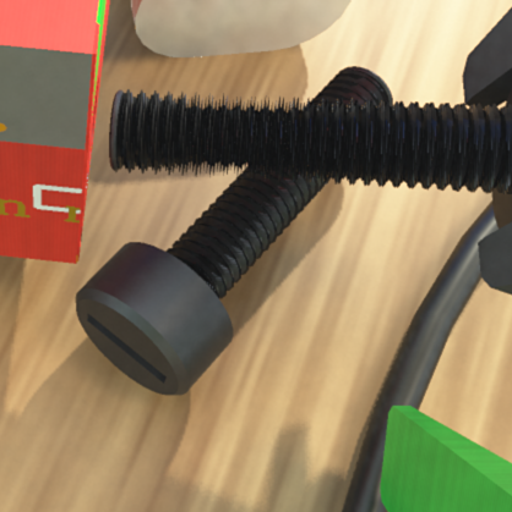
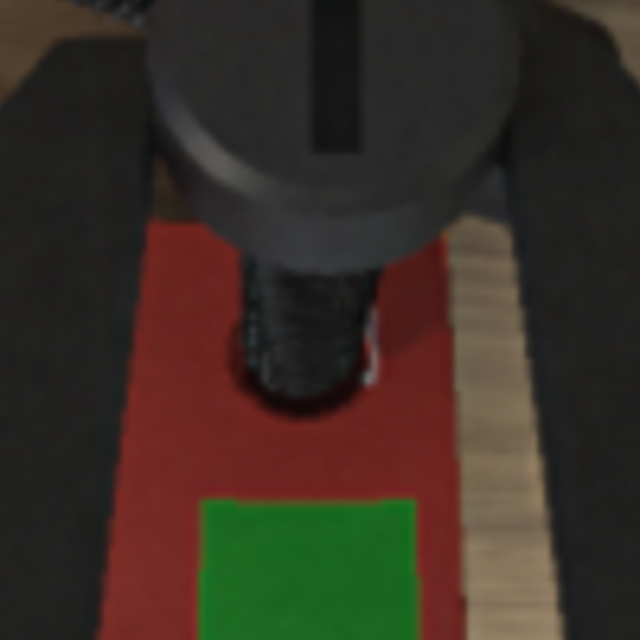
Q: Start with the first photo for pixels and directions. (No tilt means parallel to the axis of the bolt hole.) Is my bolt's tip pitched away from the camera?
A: Yes.
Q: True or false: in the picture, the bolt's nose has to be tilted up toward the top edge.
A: True
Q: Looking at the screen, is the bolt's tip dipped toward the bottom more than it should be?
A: Yes
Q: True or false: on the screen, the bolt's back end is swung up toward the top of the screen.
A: True
